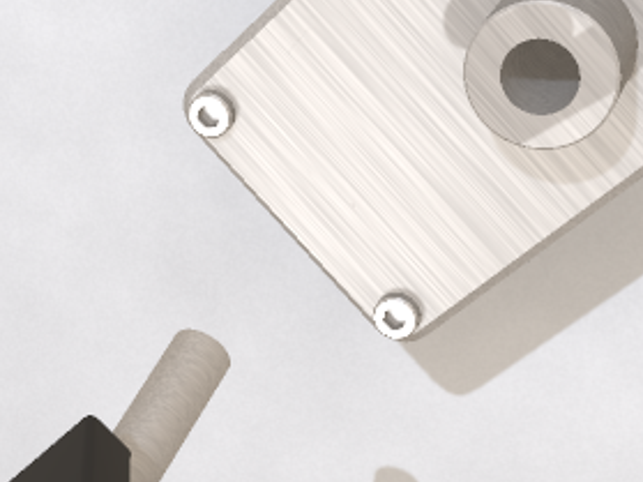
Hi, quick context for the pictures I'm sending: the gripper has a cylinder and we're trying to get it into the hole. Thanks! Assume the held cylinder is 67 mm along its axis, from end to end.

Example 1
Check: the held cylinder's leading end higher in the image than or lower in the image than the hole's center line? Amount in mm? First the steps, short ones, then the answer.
Tip at [202, 351], hole at [539, 77]
Gap along the axis ≈ 38.7 mm
Pushed straight in, it lands at [304, 226]
Its miss has a component of 184.1 px down in the image
Scale that way ≈ 7.1 px/mm
Offset = 184.1 / 7.1 = 25.9 mm
So: lower, 25.9 mm
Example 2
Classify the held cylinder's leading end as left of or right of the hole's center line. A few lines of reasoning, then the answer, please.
Tip at [202, 351], hole at [539, 77]
Gap along the axis ≈ 38.7 mm
Pushed straight in, it lands at [304, 226]
Its miss has a component of 222.3 px left
Scale that way ≈ 7.52 px/mm
Offset = 222.3 / 7.52 = 29.6 mm
So: left
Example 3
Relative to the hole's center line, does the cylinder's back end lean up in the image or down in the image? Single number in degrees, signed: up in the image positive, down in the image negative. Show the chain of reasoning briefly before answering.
Tip at [202, 351]
10 mm back along its center line: [164, 412]
If it were straight, that would be at [170, 390]
The difference has a component of 26.1 px down in the image
At about 7.47 px/mm, that's 26.1 / 7.47 = 3.5 mm
Its back end leans asin(3.5 / 10) = 20° that way, so its tip points up in the image
So: -20
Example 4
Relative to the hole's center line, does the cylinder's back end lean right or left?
left
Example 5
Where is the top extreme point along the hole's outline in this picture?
[544, 38]
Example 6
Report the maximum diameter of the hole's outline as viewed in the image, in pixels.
81 px
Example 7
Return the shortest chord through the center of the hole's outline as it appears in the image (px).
76 px
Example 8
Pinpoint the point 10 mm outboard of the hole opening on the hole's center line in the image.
[522, 103]
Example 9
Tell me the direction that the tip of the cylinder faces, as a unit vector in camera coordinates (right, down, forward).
[0.46, -0.69, 0.56]
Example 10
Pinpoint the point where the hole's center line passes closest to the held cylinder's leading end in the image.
[465, 191]
